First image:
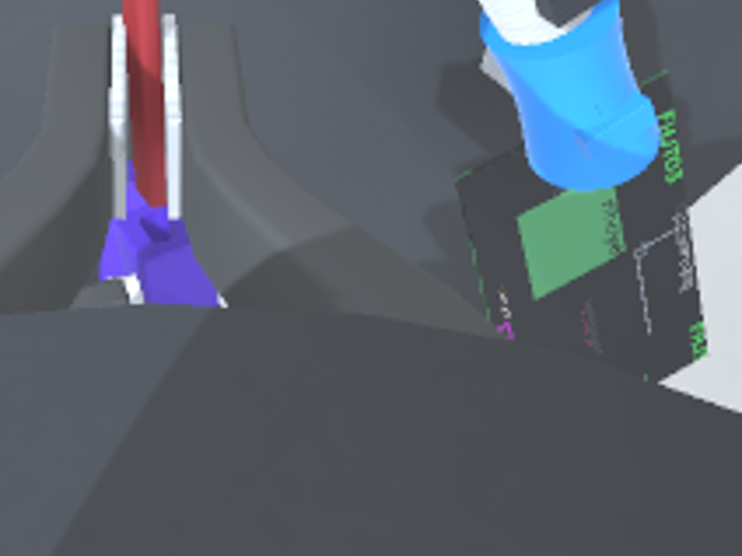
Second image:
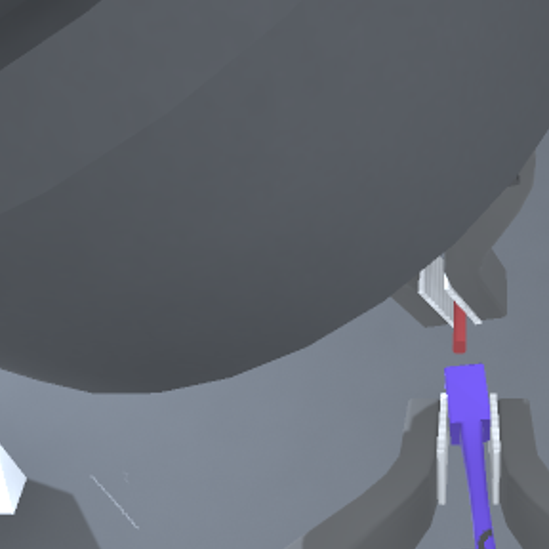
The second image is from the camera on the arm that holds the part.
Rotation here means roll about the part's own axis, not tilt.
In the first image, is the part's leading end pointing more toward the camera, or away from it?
toward
